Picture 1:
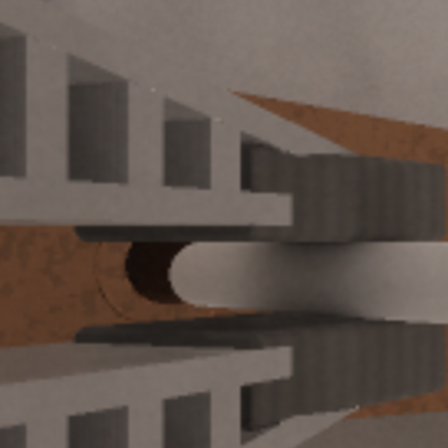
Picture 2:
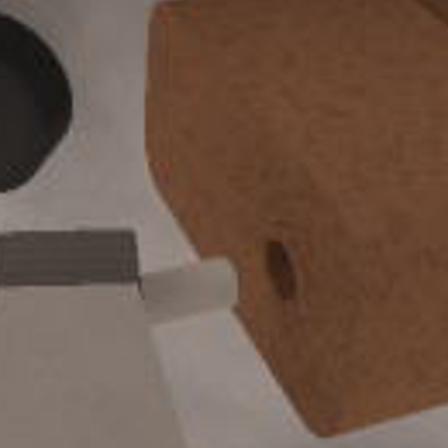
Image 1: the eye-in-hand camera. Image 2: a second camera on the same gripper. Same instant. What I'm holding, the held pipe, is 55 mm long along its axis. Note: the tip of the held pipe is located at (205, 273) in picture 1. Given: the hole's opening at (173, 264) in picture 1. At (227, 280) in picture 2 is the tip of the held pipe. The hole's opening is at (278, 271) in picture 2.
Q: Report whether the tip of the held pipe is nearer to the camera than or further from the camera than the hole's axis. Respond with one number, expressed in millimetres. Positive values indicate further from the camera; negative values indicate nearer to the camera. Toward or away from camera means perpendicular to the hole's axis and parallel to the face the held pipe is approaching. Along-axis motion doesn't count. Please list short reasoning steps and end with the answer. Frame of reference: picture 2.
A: Picture 2: tip at (227, 280), hole at (278, 271)
Picture 1: tip at (205, 273), hole at (173, 264)
Let g be the gap along the axis, d the offset away from picture 2's camera, and s the offset downward in picture 2
s ≈ -0.4 mm
In picture 2 it looks 7.5 mm out along the axis: 0.92 g + 0.4 d = 7.5
In picture 1 it looks 1.0 mm across the axis (down is positive): -0.72 d - 0.7 s = 1.0
Solving: g = 8.6 mm, d = -1.0 mm
So: -1.0

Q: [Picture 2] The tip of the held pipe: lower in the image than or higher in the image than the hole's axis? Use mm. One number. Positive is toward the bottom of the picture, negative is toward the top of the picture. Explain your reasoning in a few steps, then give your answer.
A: Tip at (227, 280), hole at (278, 271)
Gap along the axis ≈ 8.6 mm
Pushed straight in, it lands at (280, 268)
Its miss has a component of 3.0 px toward the top of the picture
Scale that way ≈ 6.86 px/mm
Offset = 3.0 / 6.86 = 0.4 mm
So: -0.4

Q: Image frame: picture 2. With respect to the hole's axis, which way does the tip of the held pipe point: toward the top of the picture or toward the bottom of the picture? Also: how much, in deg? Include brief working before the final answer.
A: Tip at (227, 280)
10 mm back along its center line: (164, 295)
If it were straight, that would be at (164, 295)
The difference has a component of 0.0 px toward the top of the picture
At about 7.1 px/mm, that's 0.0 / 7.1 = 0.0 mm
Its back end leans asin(0.0 / 10) = 0° that way
So: 0°
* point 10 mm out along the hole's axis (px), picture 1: (215, 265)
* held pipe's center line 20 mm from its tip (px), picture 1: (300, 277)
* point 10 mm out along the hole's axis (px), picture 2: (217, 286)
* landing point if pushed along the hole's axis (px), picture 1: (169, 272)
